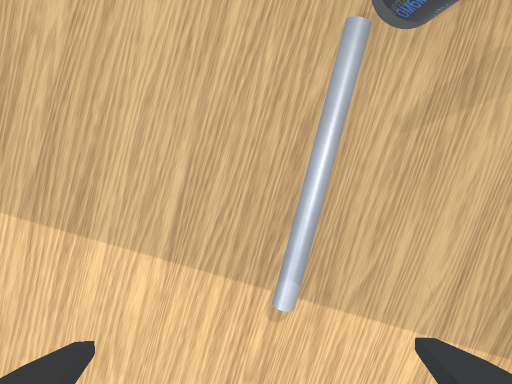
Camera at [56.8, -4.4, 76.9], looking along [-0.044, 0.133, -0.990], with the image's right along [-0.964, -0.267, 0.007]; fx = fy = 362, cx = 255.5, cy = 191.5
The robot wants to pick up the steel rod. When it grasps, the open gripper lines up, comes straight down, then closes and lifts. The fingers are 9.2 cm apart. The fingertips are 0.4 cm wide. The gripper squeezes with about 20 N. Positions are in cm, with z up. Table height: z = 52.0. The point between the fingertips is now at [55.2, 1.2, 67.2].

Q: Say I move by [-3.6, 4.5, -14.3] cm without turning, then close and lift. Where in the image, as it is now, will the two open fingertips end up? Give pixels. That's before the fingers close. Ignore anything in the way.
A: [220, 302] and [352, 300]

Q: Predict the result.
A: It swings in the fingers, since they grip too far from its center of mass.
